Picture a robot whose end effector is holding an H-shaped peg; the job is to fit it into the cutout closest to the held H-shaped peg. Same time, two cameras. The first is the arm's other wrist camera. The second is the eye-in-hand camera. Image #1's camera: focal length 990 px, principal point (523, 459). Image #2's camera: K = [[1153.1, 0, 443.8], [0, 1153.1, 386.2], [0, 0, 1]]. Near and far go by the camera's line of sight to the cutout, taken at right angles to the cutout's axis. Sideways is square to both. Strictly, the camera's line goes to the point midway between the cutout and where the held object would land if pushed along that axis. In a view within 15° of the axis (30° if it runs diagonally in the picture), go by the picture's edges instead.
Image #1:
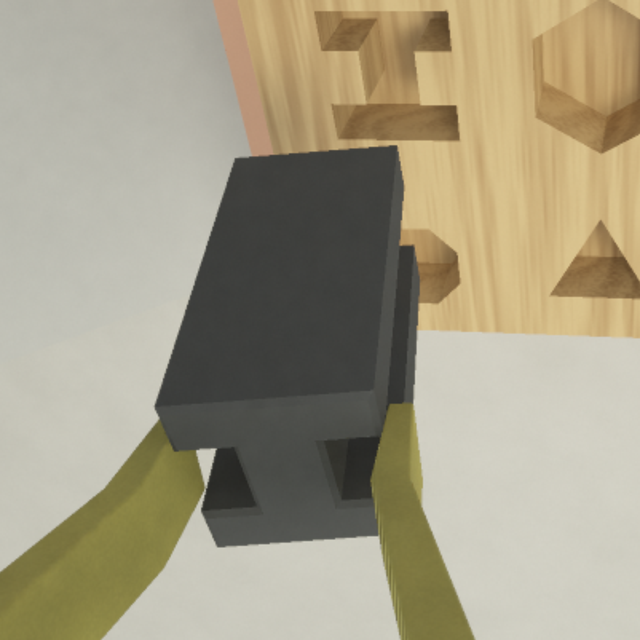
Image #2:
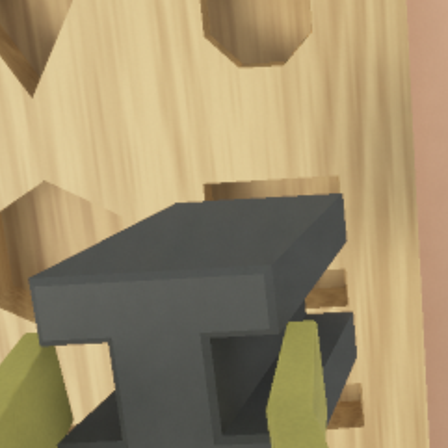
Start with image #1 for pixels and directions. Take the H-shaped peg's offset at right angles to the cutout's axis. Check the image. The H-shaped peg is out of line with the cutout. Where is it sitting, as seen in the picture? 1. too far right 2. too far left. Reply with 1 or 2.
1

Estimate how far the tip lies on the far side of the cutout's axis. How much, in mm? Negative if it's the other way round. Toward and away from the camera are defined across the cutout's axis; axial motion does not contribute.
5.0

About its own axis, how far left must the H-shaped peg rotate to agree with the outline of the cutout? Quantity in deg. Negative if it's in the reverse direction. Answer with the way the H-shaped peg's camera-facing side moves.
-1.1

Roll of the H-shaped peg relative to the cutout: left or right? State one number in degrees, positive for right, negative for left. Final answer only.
-1.1

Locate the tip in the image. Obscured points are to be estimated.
(333, 219)

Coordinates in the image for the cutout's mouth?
(389, 78)

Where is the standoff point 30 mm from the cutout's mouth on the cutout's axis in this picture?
(367, 122)

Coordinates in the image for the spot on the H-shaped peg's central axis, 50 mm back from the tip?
(312, 341)

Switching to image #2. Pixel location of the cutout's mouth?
(277, 246)

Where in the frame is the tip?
(268, 280)

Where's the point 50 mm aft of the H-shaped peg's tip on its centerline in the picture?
(221, 330)

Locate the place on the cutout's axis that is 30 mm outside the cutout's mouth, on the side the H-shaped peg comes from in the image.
(275, 267)

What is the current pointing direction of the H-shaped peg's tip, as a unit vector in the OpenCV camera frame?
[0.04, -0.29, 0.96]

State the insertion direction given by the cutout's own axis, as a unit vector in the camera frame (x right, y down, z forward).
[-0.12, -0.31, 0.94]

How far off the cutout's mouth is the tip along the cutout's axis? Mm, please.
73.0 mm

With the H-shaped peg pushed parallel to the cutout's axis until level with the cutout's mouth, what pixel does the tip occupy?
(275, 226)

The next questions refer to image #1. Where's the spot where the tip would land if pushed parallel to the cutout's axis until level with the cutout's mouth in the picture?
(393, 97)
